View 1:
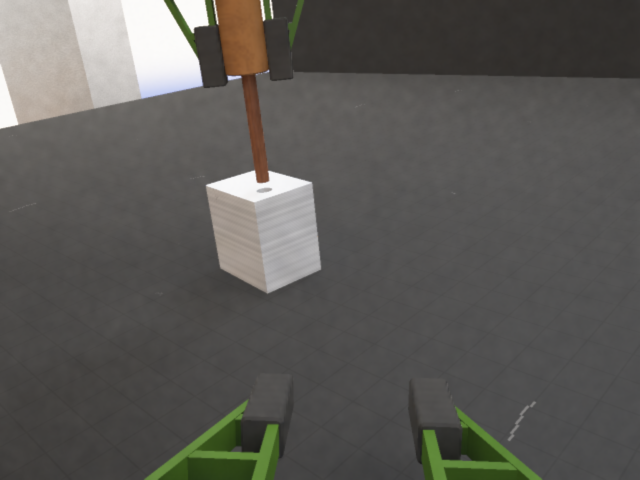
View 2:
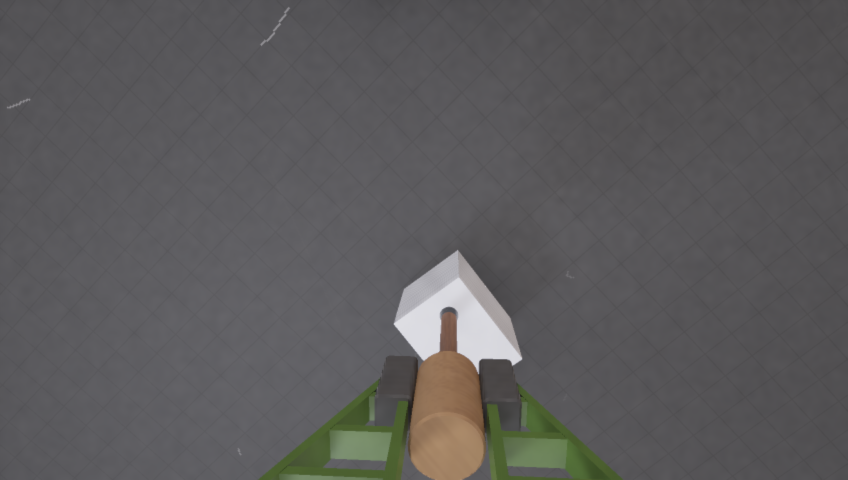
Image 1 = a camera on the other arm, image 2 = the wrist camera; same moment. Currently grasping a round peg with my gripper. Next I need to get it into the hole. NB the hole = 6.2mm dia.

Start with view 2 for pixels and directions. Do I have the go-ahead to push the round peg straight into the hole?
Yes. It's lined up and straight, so push it straight in.
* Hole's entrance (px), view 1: (264, 190)
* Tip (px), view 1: (263, 181)
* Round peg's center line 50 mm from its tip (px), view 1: (243, 39)
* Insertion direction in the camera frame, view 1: [0.09, 0.92, 0.39]
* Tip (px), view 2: (448, 319)
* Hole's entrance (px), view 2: (448, 315)
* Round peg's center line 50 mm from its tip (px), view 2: (447, 402)
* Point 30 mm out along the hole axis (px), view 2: (448, 356)
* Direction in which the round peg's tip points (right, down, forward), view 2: [0.06, -0.21, 0.98]
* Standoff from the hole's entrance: 3.5 mm
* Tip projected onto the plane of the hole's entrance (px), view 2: (449, 315)
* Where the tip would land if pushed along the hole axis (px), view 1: (264, 190)
